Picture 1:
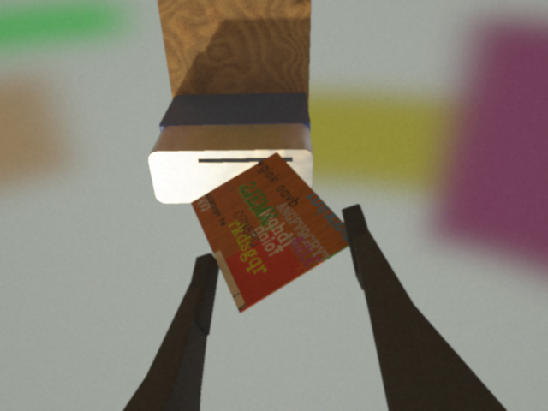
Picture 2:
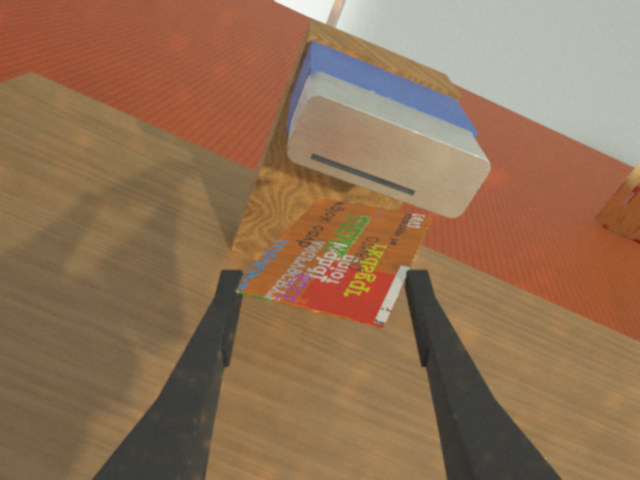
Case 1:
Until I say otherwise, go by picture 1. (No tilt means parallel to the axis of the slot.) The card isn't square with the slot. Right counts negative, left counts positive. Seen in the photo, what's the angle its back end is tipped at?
-21°
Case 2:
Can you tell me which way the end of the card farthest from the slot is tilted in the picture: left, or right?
Right
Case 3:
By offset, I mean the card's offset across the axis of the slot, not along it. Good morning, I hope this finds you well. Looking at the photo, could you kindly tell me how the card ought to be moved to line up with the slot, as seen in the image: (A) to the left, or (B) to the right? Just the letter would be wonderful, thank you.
B
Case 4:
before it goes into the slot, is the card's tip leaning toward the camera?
no
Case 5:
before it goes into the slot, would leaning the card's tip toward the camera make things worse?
no
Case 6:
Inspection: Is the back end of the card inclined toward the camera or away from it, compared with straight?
The back end is inclined 6° toward the camera.
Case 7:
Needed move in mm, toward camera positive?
-2.0 mm
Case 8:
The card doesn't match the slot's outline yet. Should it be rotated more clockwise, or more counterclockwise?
It should be rotated more clockwise.
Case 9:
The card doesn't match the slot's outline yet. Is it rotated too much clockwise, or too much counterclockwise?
It's rotated too much counterclockwise.
